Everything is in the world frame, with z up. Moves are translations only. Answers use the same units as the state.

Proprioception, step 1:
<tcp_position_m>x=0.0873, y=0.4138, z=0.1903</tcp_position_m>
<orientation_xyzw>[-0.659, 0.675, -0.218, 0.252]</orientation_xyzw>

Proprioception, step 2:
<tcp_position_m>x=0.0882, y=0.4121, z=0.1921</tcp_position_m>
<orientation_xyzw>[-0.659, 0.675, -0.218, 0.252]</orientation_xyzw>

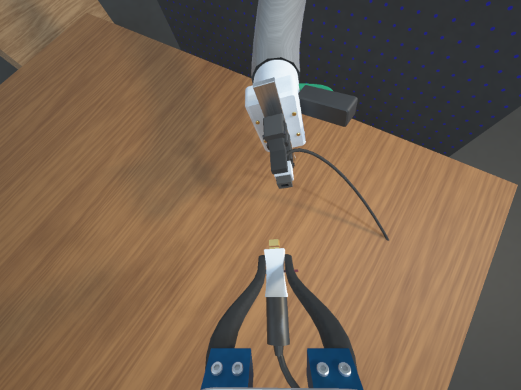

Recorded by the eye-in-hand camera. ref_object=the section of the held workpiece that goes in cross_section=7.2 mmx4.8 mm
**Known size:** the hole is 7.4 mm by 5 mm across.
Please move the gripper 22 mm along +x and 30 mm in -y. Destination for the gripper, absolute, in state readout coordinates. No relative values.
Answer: x=0.1102, y=0.3821, z=0.1921
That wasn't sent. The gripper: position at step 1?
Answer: x=0.0873, y=0.4138, z=0.1903
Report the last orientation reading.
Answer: [-0.659, 0.675, -0.218, 0.252]
